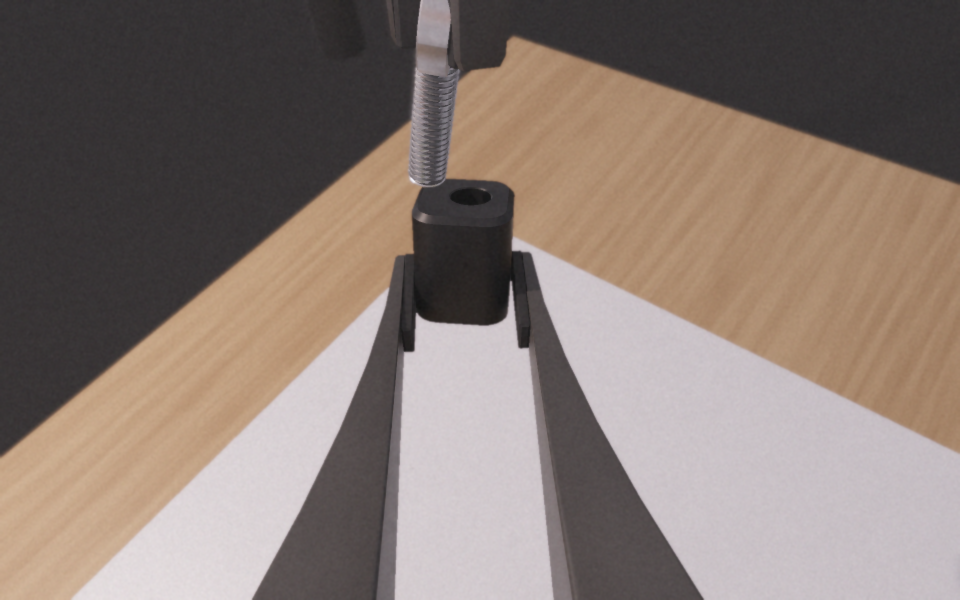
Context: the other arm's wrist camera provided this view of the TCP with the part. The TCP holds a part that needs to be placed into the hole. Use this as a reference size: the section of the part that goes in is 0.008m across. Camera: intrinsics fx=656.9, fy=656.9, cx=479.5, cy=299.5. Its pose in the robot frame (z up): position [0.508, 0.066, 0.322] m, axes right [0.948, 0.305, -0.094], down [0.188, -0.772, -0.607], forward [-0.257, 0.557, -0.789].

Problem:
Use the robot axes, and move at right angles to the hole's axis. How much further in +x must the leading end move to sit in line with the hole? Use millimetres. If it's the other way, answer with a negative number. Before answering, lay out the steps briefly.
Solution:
Move right ≈ 9.1 mm, along [0.93, 0.34, -0.12]
Move away from the camera ≈ 1.7 mm, along [-0.36, 0.88, -0.31]
x: 9.1 × 0.93 + 1.7 × -0.36 = 7.9 mm
Answer: 7.9
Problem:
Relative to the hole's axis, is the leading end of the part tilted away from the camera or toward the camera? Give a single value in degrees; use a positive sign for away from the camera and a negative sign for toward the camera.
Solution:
17
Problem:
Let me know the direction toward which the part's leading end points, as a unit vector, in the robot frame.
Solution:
[-0.21, -0.10, -0.97]
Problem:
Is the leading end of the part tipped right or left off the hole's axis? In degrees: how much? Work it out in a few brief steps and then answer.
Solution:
Leading end at [427, 176]
30 mm back along its center line: [440, 39]
If it were straight, that would be at [421, 20]
The difference has a component of 18.9 px right
At about 5.72 px/mm, that's 18.9 / 5.72 = 3.3 mm
Its back end leans asin(3.3 / 30) = 6° that way, so its leading end points left
Answer: Left, 6 degrees
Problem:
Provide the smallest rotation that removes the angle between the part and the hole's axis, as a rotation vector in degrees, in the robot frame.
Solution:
[-13, -11, 4]
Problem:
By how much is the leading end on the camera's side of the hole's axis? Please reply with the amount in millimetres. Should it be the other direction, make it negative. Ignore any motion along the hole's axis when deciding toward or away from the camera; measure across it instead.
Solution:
1.7
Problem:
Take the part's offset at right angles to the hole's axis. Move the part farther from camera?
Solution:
Yes
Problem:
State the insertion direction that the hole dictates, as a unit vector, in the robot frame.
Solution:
[0.00, -0.34, -0.94]
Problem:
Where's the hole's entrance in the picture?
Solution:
[470, 195]
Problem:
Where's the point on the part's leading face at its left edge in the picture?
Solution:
[408, 174]
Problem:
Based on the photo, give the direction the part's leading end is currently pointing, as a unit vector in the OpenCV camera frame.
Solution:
[-0.14, 0.63, 0.77]
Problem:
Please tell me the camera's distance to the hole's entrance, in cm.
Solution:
14.1 cm
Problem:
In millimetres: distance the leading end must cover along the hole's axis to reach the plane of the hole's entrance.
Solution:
5.3 mm
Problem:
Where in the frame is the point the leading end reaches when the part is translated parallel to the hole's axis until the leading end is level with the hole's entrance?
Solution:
[427, 199]
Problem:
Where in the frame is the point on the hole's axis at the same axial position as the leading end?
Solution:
[470, 172]
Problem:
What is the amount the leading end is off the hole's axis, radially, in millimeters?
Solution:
9.2 mm
